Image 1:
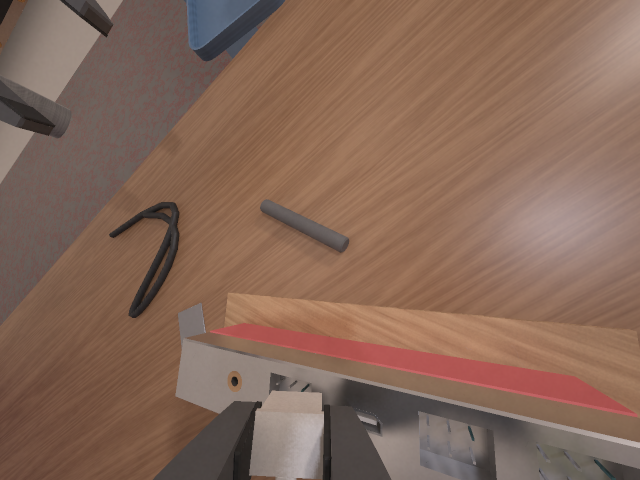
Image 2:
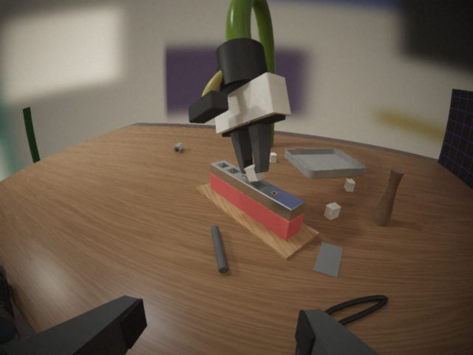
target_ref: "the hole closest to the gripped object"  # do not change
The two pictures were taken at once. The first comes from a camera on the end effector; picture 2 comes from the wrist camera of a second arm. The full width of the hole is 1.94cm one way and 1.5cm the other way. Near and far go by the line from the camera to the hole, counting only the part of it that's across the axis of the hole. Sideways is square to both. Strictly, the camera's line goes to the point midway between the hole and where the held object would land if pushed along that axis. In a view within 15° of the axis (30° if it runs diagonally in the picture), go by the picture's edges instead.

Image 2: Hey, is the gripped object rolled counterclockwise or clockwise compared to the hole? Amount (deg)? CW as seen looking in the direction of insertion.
2° counterclockwise
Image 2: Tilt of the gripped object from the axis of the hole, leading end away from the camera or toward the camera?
toward
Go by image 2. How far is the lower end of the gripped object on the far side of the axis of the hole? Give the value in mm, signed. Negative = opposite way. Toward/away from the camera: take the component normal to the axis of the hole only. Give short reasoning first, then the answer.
Image 2: leading end at (257, 179), hole at (258, 184)
Image 1: leading end at (295, 414), hole at (288, 397)
Let g be the gap along the axis, d the offset away from image 2's camera, and s the offset to the right in image 2
s ≈ -3.1 mm
In image 2 it looks 7.1 mm out along the axis: 0.89 g + 0.45 d = 7.1
In image 1 it looks 5.7 mm across the axis (down is positive): 1.0 d + 0.01 s = 5.7
Solving: g = 5.1 mm, d = 5.7 mm
Answer: 5.7
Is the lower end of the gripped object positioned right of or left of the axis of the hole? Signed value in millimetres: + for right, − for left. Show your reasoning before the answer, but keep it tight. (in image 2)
Leading end at (257, 179), hole at (258, 184)
Gap along the axis ≈ 5.0 mm
Pushed straight in, it lands at (256, 182)
Its miss has a component of 2.2 px left
Scale that way ≈ 0.73 px/mm
Offset = 2.2 / 0.73 = 3.0 mm
Answer: -3.0
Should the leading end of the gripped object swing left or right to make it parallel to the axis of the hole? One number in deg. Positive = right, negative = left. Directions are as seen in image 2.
-22
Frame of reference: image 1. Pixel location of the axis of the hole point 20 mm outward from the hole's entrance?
(255, 426)
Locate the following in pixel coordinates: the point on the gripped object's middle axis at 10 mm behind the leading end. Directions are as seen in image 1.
(292, 427)
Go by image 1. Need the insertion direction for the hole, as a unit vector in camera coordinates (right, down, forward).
[0.40, 0.17, 0.90]
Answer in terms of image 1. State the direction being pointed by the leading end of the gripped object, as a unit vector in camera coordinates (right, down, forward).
[0.01, 0.31, 0.95]
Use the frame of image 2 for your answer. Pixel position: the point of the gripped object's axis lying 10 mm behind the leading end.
(254, 172)
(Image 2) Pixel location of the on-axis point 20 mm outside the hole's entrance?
(259, 171)
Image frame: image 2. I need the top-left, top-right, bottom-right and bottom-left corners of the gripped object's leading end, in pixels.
(248, 181), (256, 177), (265, 177), (257, 181)
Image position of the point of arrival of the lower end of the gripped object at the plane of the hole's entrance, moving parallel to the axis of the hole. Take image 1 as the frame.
(302, 407)
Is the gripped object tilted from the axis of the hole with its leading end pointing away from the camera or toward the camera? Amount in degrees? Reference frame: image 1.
22° away
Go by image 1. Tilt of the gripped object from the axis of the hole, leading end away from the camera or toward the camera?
away
